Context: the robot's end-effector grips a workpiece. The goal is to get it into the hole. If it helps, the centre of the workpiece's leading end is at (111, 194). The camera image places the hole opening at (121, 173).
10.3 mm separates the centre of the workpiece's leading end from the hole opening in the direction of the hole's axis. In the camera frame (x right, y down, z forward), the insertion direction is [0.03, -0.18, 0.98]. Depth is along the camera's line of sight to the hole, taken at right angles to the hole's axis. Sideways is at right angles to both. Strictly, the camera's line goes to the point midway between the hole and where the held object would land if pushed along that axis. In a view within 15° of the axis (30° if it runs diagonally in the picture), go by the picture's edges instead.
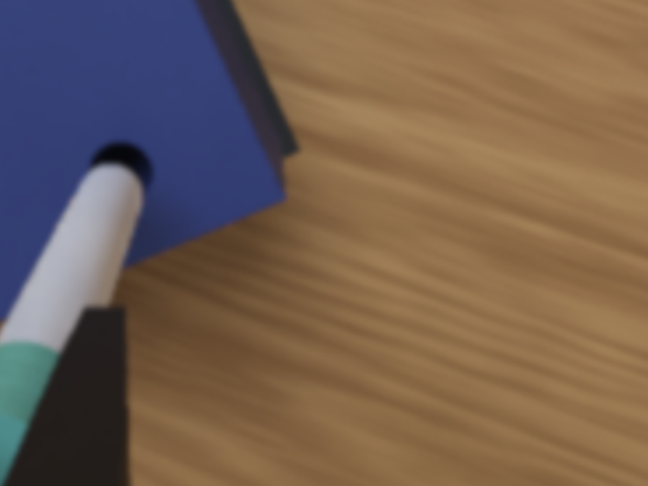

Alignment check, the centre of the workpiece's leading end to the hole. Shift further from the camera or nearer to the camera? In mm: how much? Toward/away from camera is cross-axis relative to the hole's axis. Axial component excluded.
0 mm
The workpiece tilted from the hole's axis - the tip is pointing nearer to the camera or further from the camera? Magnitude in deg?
0°
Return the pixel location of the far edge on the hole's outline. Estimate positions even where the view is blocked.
(109, 200)
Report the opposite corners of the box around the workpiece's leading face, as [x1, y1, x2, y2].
[83, 166, 140, 221]
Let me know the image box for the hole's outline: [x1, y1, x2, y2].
[89, 142, 152, 203]
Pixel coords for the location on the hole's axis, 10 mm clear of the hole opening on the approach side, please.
(112, 193)
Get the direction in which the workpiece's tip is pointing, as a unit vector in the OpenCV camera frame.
[0.03, -0.18, 0.98]
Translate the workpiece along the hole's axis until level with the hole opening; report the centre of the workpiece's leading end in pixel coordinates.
(121, 172)
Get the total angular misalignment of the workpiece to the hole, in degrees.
0
